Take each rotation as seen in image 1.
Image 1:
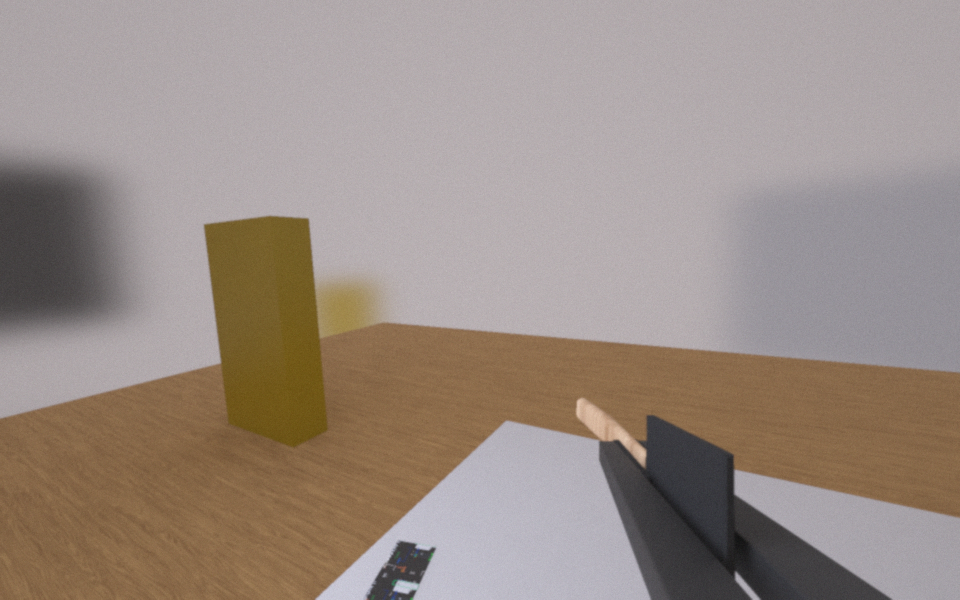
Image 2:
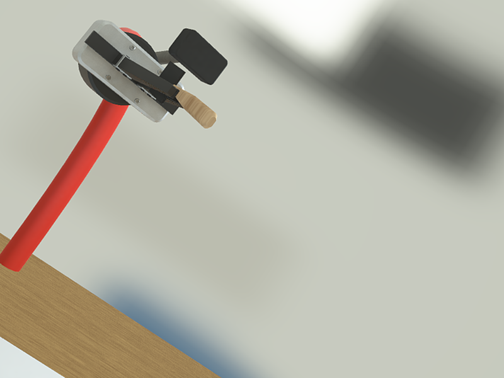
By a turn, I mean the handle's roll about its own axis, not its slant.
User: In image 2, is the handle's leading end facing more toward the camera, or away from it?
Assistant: toward
